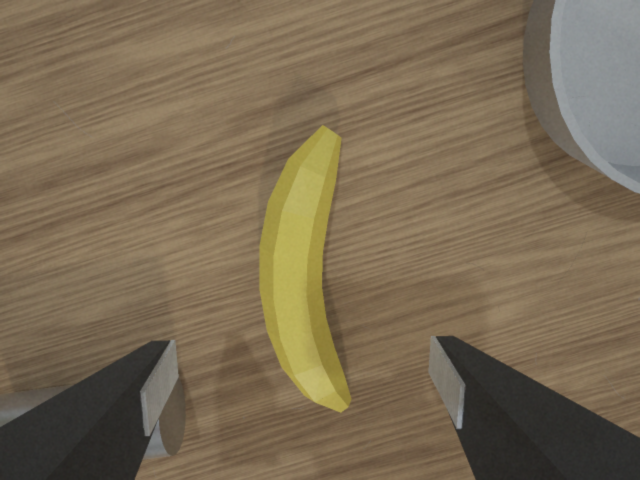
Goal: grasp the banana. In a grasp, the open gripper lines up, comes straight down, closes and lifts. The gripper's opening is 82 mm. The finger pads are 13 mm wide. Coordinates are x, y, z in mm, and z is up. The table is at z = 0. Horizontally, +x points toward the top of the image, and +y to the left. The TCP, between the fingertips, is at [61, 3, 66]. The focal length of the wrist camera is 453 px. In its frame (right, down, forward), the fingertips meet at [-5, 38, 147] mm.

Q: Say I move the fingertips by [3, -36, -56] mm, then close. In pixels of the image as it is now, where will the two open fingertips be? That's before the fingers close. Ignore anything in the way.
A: [293, 286] and [475, 284]

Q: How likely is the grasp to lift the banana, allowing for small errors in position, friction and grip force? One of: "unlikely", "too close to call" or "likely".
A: unlikely

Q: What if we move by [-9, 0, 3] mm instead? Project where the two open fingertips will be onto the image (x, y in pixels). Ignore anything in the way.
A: [176, 387] and [430, 382]
